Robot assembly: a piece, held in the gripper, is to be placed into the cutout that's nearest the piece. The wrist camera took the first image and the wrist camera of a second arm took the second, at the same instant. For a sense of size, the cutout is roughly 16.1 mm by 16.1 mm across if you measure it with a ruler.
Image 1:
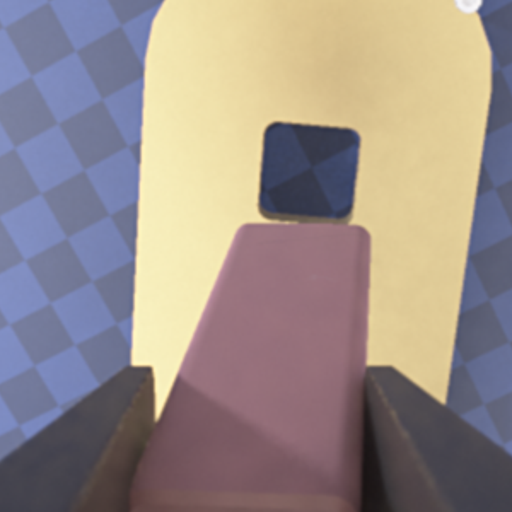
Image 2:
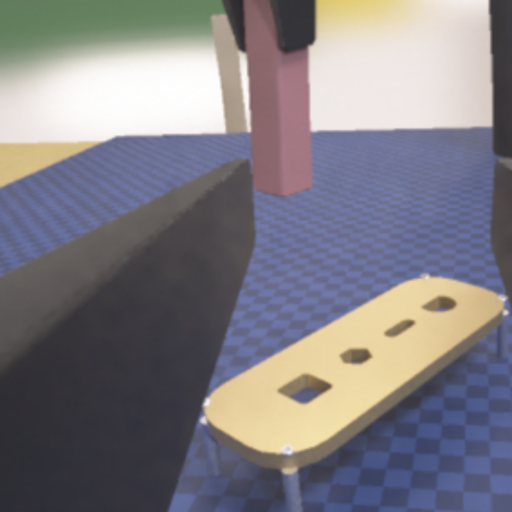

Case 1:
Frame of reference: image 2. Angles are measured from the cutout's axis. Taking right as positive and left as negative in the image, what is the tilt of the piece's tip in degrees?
-3°

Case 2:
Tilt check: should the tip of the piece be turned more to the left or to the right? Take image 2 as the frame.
right

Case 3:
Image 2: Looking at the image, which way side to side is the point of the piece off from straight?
Left

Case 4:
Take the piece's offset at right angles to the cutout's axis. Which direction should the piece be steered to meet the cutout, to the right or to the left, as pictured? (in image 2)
It should be steered to the right.

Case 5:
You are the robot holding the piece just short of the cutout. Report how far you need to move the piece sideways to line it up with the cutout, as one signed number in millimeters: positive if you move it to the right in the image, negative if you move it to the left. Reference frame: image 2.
+0.7 mm

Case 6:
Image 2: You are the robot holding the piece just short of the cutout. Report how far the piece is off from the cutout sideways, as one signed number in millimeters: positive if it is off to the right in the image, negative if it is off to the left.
-0.7 mm

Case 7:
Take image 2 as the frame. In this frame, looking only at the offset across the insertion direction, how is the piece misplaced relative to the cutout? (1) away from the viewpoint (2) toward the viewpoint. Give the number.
2

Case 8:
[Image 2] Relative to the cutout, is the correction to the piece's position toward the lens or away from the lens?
Away from the lens

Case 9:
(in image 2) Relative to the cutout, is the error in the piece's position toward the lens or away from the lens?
Toward the lens
